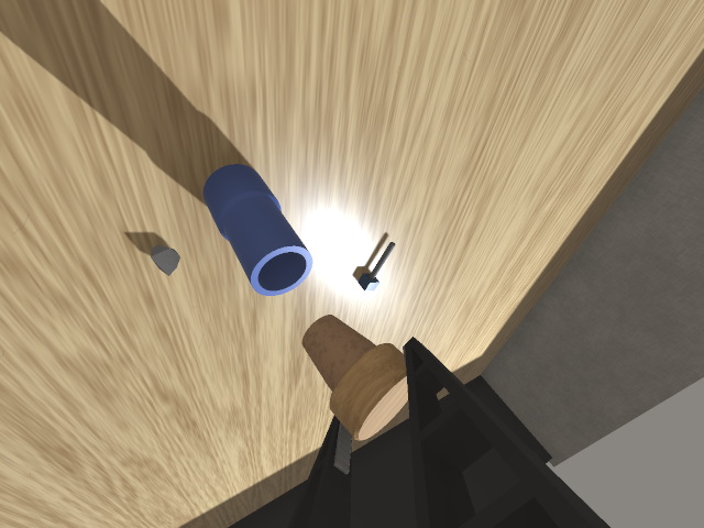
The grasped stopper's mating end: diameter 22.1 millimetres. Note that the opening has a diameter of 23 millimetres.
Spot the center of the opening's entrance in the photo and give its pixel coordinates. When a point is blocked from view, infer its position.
[283, 272]

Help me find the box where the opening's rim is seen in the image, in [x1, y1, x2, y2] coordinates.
[258, 252, 306, 290]

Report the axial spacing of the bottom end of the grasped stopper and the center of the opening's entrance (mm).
35

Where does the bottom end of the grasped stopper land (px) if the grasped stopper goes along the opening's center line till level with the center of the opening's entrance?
[283, 272]

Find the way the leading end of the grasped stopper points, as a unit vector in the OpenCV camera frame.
[-0.66, -0.53, 0.54]

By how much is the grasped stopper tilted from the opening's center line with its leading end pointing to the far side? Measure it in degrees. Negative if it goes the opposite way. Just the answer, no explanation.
0.5

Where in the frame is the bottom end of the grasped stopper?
[319, 331]

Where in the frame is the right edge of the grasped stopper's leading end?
[335, 317]

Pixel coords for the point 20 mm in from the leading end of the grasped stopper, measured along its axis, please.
[353, 367]

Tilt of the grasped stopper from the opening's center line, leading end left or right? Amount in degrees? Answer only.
11.0 deg left
